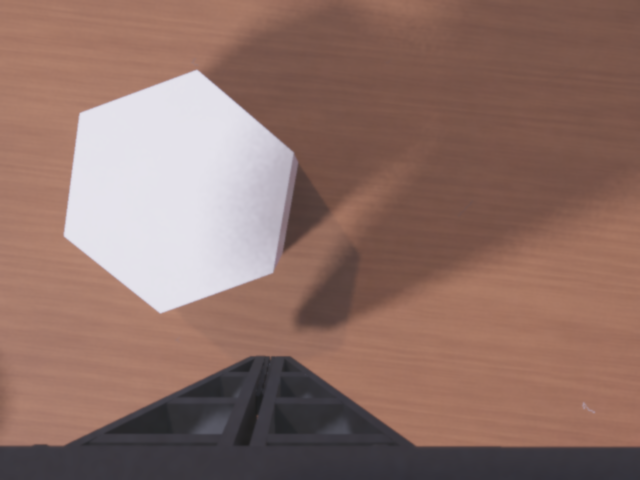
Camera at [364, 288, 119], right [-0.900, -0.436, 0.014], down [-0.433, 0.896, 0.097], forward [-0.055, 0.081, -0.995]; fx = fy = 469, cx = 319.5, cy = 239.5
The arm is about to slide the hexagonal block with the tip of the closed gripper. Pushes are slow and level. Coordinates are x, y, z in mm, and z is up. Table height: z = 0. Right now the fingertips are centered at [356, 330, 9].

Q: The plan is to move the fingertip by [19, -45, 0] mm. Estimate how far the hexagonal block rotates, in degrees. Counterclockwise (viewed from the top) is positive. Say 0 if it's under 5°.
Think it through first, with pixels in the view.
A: The push goes from [270, 364] to [280, 161].
In the view, it goes mostly up.
The center of mass is at [196, 194]. Projected to the push's height, it's at [201, 194].
The push's line passes right of the center of mass.
Pushing up, right of the center of mass, turns it counterclockwise.
Answer: 31
